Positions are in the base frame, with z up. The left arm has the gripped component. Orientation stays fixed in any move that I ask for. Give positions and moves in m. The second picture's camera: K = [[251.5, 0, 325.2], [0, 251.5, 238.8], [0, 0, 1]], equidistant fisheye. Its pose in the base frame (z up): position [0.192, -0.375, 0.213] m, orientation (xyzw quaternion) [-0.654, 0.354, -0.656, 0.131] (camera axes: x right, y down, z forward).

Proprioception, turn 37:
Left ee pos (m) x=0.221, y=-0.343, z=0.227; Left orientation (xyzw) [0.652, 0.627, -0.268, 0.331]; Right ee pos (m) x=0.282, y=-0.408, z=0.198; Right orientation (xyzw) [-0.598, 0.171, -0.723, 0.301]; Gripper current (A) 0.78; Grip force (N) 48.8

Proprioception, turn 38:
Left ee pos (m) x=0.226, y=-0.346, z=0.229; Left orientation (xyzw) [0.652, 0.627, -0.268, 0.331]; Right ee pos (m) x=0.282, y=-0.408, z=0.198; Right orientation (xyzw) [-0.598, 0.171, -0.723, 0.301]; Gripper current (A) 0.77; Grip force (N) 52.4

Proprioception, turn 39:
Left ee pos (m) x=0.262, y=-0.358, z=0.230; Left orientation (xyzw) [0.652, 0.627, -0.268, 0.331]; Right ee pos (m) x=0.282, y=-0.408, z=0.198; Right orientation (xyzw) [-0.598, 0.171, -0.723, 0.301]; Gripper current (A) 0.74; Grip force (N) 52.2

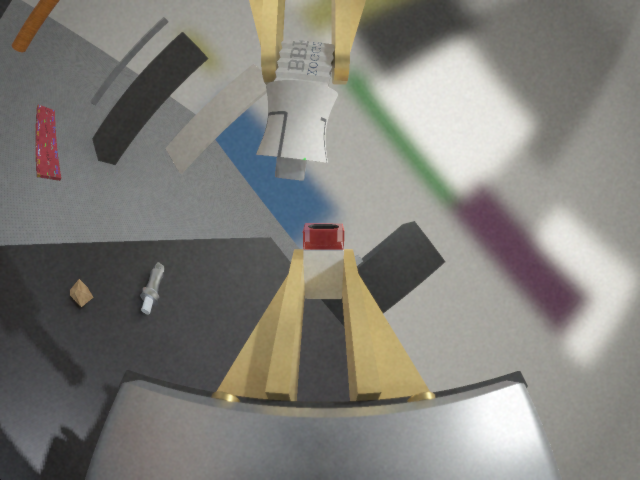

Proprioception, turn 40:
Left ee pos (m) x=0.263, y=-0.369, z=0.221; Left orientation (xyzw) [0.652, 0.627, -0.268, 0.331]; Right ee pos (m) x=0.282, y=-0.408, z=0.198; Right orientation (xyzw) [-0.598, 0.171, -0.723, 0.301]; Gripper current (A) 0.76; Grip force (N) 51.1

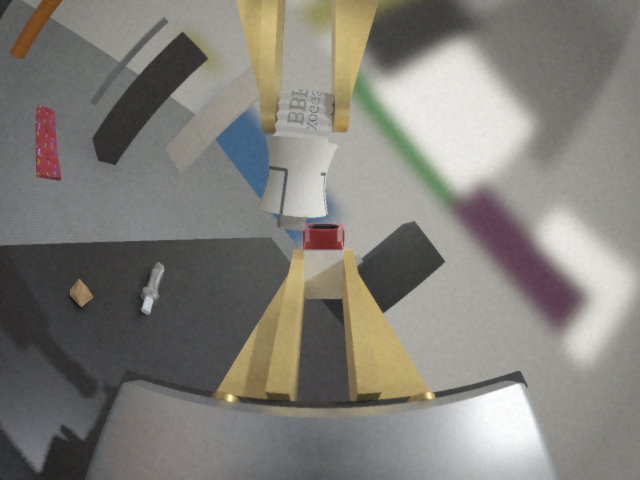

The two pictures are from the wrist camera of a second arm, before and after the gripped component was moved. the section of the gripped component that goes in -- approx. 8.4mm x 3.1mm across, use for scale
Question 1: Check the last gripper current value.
0.76 A
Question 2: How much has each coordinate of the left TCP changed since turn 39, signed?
x=0.001, y=-0.011, z=-0.009
